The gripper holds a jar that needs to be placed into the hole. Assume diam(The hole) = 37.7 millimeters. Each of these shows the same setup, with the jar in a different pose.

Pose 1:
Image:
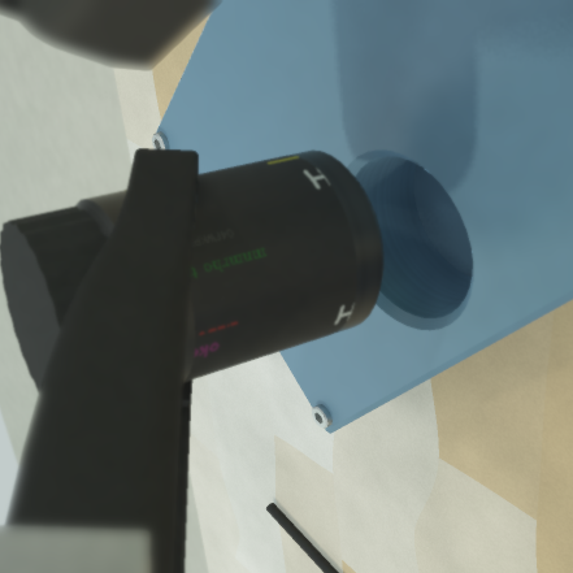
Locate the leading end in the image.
(333, 238)

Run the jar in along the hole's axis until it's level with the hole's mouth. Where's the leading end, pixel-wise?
(401, 207)

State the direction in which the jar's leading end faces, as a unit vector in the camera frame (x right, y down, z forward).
[0.87, -0.26, 0.42]

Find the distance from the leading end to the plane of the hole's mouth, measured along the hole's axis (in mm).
19.0 mm

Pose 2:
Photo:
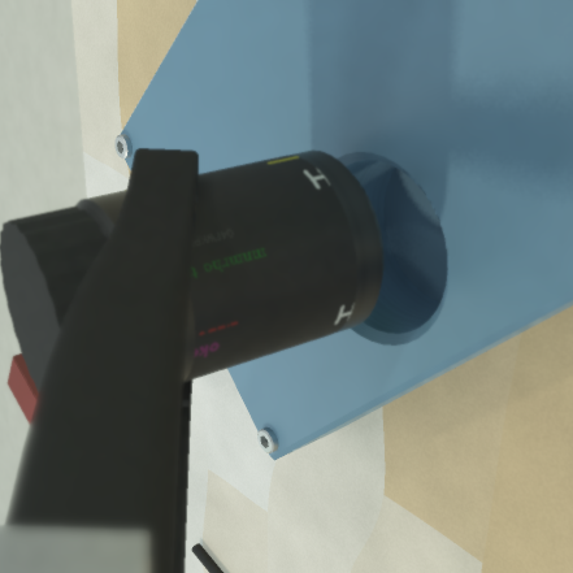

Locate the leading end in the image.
(333, 238)

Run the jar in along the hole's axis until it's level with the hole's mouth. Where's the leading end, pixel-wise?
(368, 227)

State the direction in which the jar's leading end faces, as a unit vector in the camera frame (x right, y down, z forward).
[0.87, -0.26, 0.42]

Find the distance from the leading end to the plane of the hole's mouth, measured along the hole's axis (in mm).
10.1 mm
